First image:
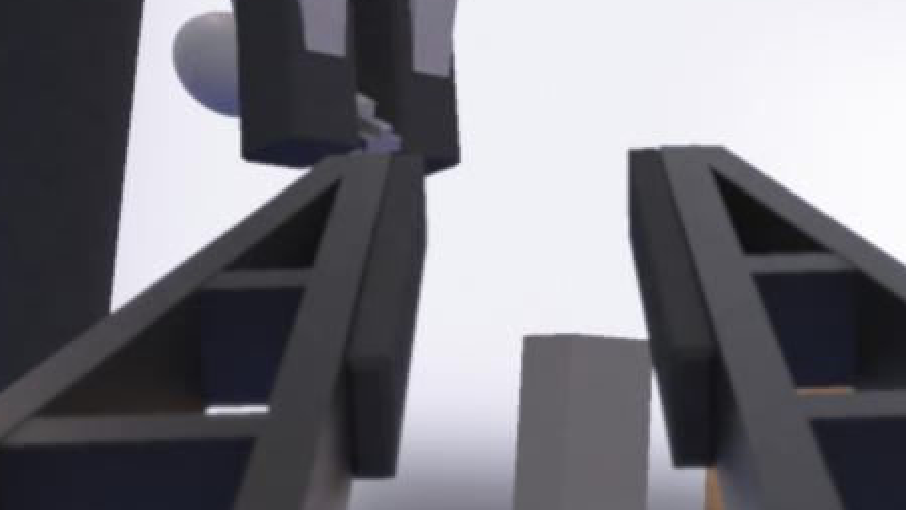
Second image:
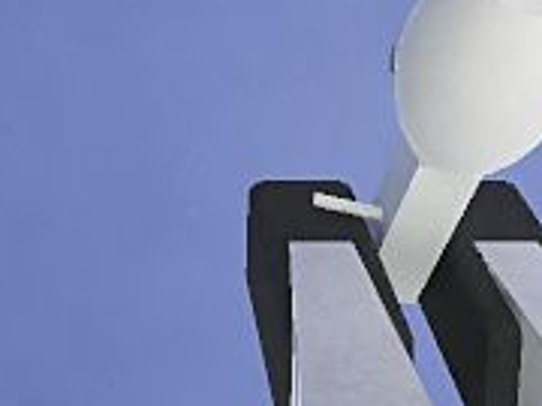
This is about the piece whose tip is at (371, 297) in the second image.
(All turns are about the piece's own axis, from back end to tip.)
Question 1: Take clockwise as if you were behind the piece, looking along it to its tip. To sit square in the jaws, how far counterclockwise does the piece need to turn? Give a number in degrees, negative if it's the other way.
12
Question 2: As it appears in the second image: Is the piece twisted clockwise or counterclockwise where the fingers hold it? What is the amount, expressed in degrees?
Clockwise, 12 deg
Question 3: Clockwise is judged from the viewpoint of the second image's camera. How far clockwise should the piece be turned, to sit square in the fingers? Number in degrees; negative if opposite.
-12
